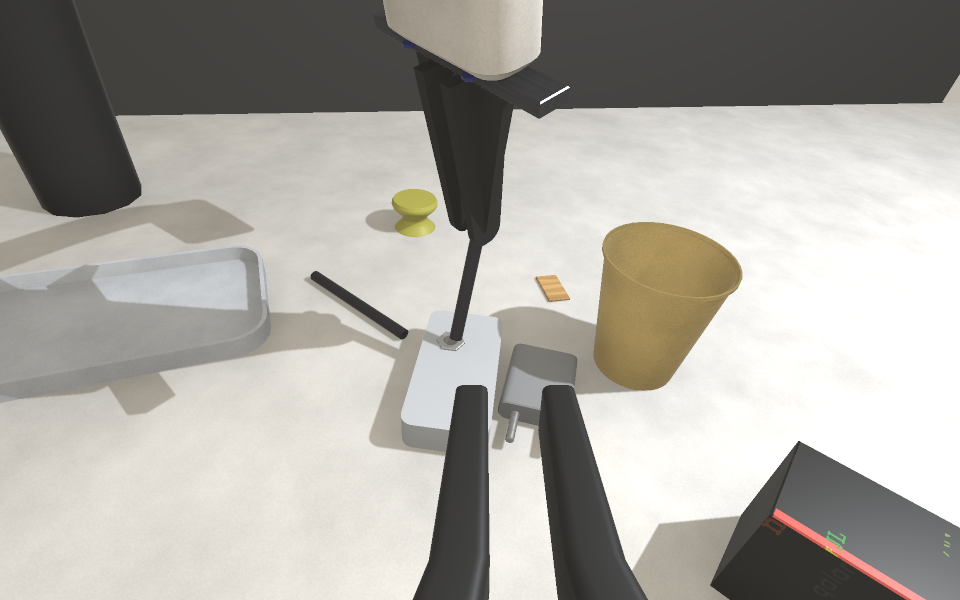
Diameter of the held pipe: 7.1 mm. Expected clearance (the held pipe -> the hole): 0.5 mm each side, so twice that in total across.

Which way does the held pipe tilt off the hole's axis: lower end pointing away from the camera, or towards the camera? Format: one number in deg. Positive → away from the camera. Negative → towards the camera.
-18
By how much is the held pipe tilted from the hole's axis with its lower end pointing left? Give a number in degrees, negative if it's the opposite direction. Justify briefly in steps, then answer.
Lower end at (455, 338)
50 mm back along its center line: (474, 252)
If it were straight, that would be at (459, 263)
The difference has a component of 14.5 px right
At about 1.98 px/mm, that's 14.5 / 1.98 = 7.3 mm
Its tail end leans asin(7.3 / 50) = 8° that way, so its lower end points left
So: +8
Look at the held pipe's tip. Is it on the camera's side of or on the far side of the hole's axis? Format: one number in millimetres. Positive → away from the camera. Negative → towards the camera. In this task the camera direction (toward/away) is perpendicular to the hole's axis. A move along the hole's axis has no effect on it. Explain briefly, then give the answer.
Lower end at (455, 338), hole at (450, 340)
Gap along the axis ≈ 4.4 mm
Pushed straight in, it lands at (455, 343)
Its miss has a component of 3.5 px towards the camera
Scale that way ≈ 1.23 px/mm
Offset = 3.5 / 1.23 = 2.8 mm
So: -2.8
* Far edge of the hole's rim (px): (451, 335)
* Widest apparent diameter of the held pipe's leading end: 13 px
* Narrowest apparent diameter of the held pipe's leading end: 5 px
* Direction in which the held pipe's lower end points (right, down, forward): [-0.21, 0.91, 0.35]
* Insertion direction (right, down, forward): [-0.07, 0.78, 0.63]
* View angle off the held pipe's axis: 65°
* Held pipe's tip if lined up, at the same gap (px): (451, 334)
